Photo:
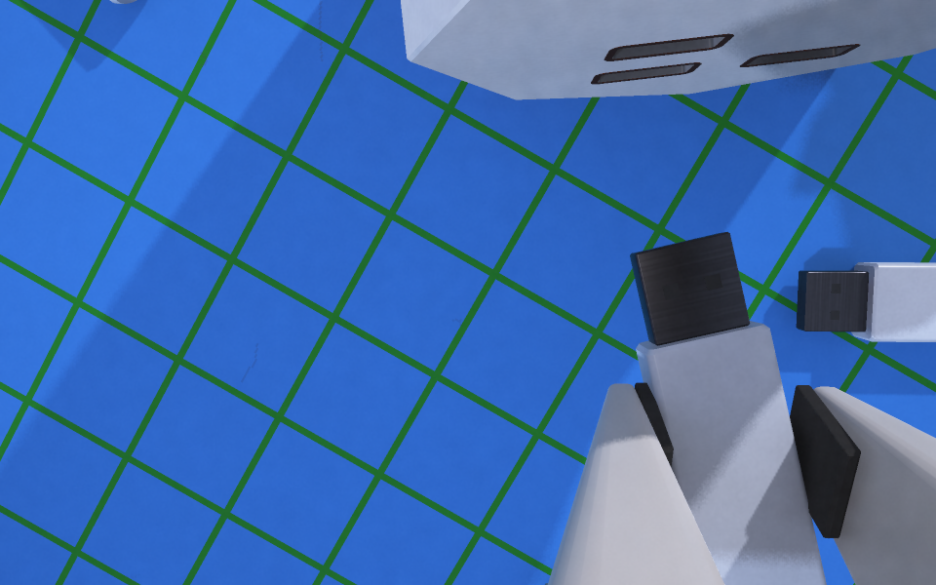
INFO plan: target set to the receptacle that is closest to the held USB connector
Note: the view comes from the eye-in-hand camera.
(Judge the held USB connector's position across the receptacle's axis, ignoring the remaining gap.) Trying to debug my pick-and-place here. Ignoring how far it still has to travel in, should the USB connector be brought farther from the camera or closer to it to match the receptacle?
Closer

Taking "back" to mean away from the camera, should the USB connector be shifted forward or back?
forward

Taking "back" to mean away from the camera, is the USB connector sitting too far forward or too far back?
too far back

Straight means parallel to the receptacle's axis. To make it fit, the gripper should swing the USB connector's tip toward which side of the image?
Right

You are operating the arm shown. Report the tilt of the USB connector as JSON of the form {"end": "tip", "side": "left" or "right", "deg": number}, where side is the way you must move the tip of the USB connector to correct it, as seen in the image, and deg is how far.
{"end": "tip", "side": "right", "deg": 8}

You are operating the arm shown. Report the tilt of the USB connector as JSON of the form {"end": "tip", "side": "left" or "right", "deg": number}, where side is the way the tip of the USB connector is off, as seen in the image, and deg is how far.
{"end": "tip", "side": "left", "deg": 8}
